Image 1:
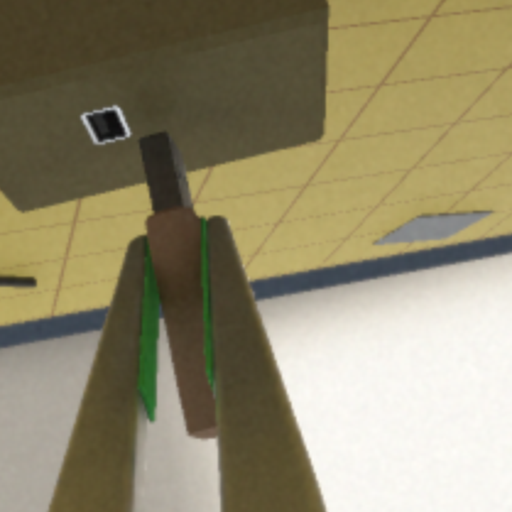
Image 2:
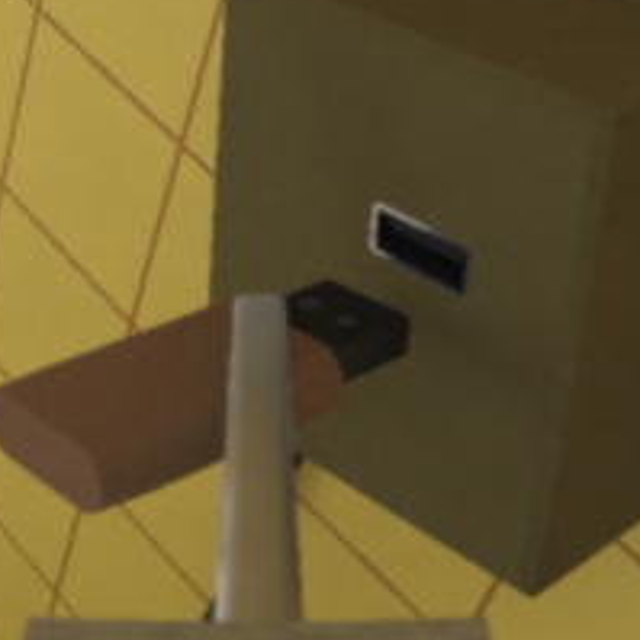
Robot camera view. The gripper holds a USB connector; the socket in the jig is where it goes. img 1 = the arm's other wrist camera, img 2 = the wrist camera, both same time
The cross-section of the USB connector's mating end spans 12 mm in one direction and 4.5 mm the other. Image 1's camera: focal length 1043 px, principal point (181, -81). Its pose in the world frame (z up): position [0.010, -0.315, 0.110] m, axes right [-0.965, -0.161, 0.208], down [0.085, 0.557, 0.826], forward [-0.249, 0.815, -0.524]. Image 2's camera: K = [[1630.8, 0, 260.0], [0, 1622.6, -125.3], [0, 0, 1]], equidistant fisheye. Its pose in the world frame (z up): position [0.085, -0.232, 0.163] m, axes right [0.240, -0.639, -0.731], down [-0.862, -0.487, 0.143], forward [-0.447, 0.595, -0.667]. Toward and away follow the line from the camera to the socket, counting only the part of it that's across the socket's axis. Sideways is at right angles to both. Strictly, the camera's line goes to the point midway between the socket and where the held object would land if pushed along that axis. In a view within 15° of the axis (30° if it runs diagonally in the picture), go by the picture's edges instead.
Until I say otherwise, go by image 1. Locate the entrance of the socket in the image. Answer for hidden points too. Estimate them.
(106, 125)
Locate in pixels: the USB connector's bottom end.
(160, 145)
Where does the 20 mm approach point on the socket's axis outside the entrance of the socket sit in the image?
(130, 255)
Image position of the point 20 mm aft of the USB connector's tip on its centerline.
(188, 277)
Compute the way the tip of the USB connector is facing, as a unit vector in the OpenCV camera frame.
[-0.21, -0.84, 0.50]
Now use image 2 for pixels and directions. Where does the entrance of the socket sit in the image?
(419, 249)
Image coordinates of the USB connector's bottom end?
(368, 314)
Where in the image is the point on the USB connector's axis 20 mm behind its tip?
(217, 379)
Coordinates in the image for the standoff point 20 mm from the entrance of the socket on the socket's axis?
(275, 312)
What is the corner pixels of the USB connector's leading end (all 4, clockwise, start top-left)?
(327, 276), (411, 315), (410, 354), (327, 314)
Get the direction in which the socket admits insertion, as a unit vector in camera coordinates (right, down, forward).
[0.73, -0.14, 0.67]
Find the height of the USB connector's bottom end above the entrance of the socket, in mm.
4.2 mm
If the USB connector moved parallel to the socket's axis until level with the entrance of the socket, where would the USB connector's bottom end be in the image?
(396, 301)
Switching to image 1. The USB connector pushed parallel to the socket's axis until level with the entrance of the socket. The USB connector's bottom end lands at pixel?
(155, 119)
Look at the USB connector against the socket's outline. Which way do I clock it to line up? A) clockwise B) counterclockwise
A
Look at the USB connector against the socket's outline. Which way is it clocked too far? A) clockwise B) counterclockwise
B
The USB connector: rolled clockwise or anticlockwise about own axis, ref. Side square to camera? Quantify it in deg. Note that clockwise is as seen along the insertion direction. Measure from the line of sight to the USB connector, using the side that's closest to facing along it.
anticlockwise, 8 degrees
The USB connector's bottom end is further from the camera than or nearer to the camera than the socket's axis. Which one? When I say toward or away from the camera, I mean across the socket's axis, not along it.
further
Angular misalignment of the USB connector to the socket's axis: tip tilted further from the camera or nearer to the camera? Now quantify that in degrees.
nearer, 2 degrees
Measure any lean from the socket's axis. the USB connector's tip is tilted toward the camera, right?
yes
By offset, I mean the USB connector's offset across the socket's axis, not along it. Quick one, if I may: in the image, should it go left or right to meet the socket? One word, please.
left
